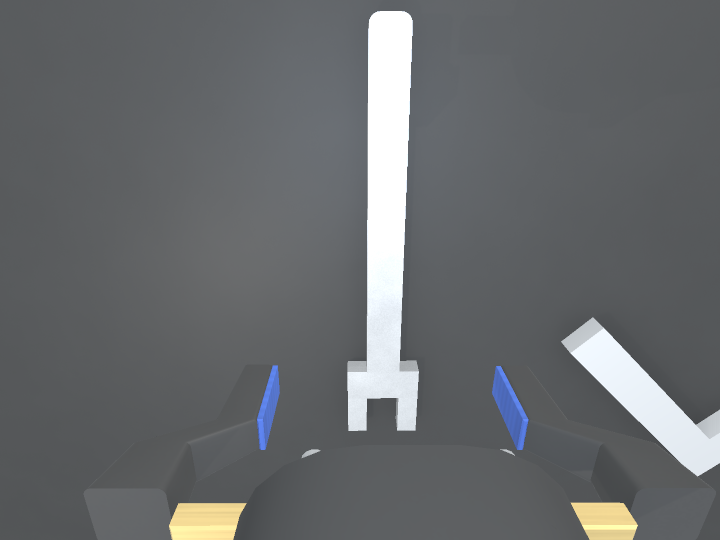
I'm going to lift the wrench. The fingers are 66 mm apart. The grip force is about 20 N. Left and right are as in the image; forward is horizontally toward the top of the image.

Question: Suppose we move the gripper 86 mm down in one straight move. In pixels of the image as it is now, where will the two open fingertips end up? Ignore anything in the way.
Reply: (307, 270) and (442, 271)

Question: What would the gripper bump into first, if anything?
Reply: Nothing

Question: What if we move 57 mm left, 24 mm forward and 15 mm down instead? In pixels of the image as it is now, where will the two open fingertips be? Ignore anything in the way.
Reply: (99, 287) and (308, 288)

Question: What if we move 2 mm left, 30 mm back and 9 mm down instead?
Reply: (284, 432) and (471, 432)

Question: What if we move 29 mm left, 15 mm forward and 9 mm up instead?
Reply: (162, 353) and (403, 354)

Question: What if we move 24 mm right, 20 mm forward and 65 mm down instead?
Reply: (356, 245) and (510, 246)
